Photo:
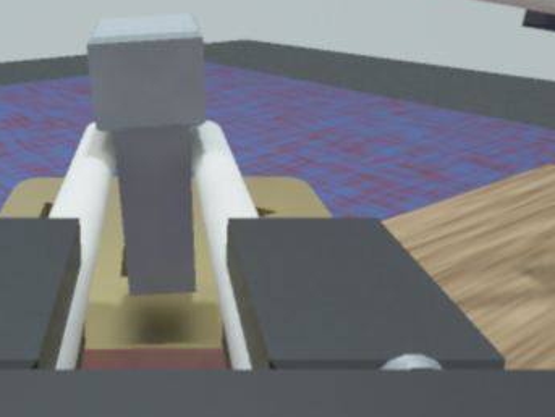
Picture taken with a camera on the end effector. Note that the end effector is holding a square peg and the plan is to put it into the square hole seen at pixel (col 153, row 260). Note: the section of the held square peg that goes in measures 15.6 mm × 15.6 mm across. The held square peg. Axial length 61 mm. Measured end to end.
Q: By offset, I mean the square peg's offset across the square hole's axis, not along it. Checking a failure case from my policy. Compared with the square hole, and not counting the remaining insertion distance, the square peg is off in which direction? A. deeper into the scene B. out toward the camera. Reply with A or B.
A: B
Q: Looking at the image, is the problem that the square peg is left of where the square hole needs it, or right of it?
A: It's right of it.
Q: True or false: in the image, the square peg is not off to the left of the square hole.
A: True
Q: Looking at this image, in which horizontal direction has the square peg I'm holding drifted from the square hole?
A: To the right.
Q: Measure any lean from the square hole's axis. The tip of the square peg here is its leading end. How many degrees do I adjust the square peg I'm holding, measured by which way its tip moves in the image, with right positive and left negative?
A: -4°
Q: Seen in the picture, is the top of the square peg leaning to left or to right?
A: left
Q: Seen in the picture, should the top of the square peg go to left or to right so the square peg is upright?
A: right
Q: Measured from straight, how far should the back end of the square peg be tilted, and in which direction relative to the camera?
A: 5°, away from the camera
